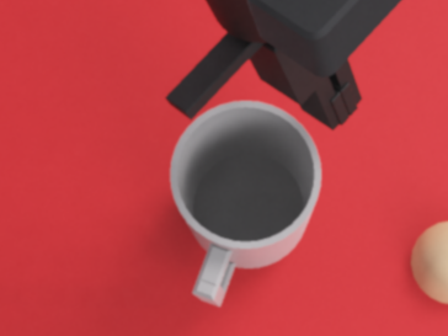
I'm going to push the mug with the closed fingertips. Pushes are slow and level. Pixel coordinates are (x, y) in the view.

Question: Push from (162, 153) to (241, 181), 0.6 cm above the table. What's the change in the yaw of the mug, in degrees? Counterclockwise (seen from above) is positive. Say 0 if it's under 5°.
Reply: -22

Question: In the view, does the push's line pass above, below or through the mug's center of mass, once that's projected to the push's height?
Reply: Above it

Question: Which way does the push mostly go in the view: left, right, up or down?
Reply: right
